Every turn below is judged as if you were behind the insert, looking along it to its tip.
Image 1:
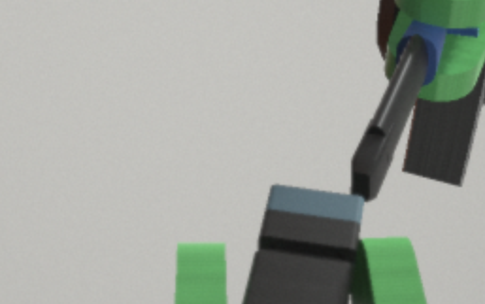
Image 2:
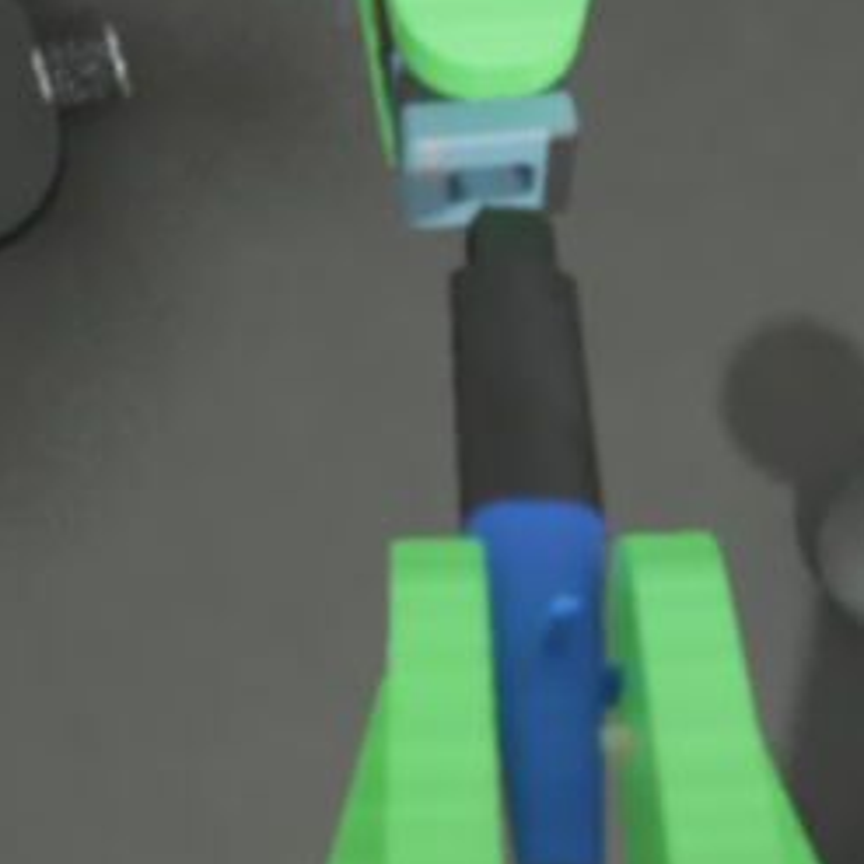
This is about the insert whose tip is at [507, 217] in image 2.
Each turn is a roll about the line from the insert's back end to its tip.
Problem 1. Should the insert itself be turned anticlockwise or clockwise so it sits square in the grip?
Anticlockwise
